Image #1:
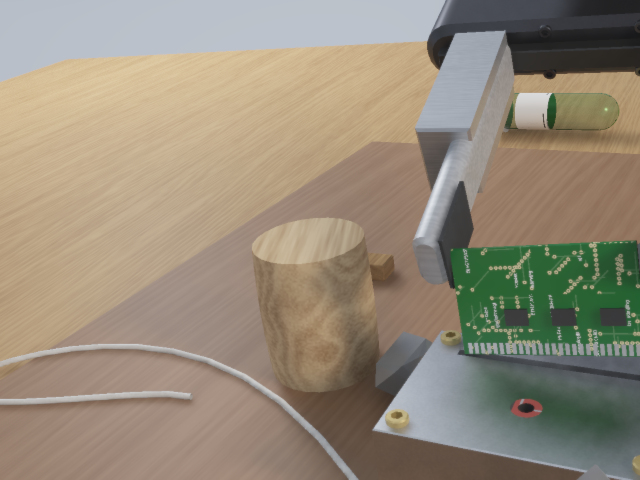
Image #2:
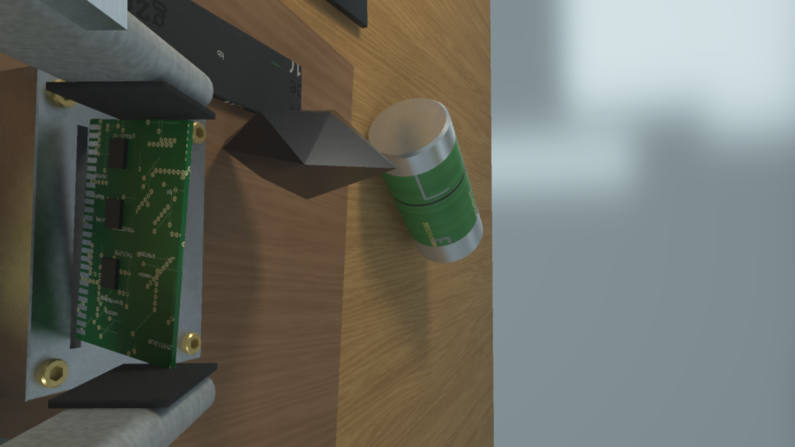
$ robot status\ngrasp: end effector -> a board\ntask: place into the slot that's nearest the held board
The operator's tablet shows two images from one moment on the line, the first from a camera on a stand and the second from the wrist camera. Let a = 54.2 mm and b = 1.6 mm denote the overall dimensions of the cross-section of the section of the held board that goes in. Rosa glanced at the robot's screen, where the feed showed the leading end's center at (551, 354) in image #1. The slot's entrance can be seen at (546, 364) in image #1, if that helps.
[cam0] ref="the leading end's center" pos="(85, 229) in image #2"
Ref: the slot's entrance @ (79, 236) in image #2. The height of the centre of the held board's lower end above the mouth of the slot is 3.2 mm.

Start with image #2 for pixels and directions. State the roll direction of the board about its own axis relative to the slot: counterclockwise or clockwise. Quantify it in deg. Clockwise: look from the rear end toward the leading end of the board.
counterclockwise, 3°
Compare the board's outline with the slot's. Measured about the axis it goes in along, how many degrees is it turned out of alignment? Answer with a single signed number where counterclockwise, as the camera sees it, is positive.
+3 degrees
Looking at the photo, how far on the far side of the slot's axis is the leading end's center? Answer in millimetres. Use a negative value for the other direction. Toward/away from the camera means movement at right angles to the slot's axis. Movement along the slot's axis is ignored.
-1
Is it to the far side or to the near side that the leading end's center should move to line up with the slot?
far side
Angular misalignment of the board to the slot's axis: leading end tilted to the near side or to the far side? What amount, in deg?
far side, 7°
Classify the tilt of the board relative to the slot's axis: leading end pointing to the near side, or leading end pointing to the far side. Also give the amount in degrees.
far side, 7°
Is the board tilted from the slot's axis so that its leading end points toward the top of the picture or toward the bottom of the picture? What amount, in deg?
up, 6°
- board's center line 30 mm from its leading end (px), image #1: (540, 260)
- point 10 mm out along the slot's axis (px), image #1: (545, 336)
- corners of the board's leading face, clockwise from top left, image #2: (89, 121), (95, 122), (81, 334), (75, 335)
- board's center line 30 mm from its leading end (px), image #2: (167, 243)
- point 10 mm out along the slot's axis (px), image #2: (108, 236)
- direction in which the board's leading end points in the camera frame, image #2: [-0.87, -0.10, 0.48]
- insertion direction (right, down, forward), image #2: [-0.93, 0.01, 0.37]
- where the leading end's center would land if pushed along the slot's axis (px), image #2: (76, 229)
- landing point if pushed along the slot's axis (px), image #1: (552, 363)
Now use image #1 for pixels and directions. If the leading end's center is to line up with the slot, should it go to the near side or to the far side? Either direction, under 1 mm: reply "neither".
neither
